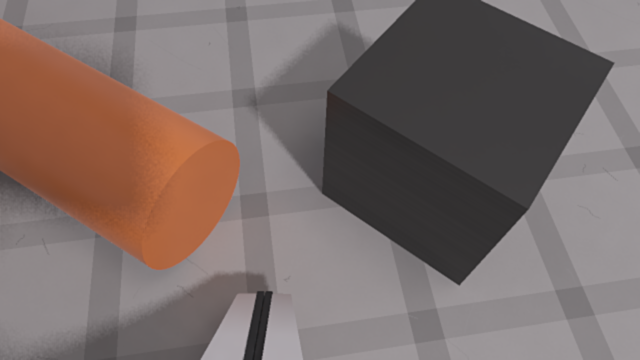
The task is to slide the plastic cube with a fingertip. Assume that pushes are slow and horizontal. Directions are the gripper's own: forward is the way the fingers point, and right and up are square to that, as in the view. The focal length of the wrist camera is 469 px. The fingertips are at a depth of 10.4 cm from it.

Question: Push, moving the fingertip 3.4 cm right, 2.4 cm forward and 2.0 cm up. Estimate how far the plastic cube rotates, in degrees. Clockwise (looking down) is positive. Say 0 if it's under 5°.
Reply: 0

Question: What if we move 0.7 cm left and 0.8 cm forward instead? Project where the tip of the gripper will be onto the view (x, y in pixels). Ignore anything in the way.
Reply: (240, 286)

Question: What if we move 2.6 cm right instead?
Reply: (381, 307)
